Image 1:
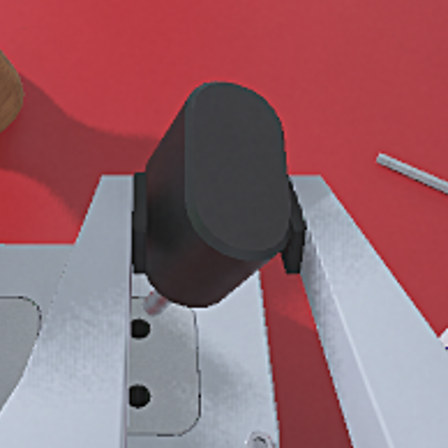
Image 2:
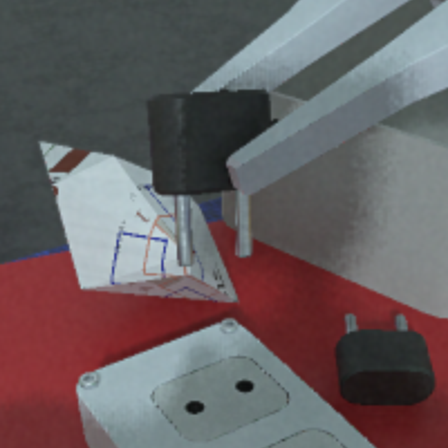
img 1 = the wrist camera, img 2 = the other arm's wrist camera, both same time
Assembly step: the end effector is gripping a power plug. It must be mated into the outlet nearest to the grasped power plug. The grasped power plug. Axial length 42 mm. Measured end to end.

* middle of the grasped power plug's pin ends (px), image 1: x=153, y=263
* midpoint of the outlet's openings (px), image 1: x=138, y=361
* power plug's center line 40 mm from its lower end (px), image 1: x=236, y=165
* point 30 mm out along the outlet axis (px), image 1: x=136, y=301
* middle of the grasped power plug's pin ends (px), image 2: x=215, y=260
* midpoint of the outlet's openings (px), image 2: x=220, y=396
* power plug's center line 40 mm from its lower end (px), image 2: x=209, y=99
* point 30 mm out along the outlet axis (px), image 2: x=219, y=318
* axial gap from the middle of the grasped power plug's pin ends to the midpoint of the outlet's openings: 47 mm
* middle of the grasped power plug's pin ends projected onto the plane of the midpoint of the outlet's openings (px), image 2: x=216, y=389
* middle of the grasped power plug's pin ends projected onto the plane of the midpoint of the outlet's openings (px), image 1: x=152, y=364
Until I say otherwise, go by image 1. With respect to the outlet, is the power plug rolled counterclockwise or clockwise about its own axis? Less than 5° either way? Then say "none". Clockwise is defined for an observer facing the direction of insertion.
none
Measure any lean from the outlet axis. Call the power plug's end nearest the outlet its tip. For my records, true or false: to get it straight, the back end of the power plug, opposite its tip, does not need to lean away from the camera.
False
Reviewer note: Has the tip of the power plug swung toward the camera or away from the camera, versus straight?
The tip has swung 10° away from the camera.
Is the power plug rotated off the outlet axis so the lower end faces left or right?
left
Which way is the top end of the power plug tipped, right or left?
It's tipped right.
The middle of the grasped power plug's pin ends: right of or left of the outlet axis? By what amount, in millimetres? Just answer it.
right, 4 mm
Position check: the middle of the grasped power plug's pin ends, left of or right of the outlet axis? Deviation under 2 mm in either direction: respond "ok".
right
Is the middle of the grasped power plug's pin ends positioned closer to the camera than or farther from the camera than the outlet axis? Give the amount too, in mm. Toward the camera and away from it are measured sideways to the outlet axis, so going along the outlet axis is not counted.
closer, 1 mm
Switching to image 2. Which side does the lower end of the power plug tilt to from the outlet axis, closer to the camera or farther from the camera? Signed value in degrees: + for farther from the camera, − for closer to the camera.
-21
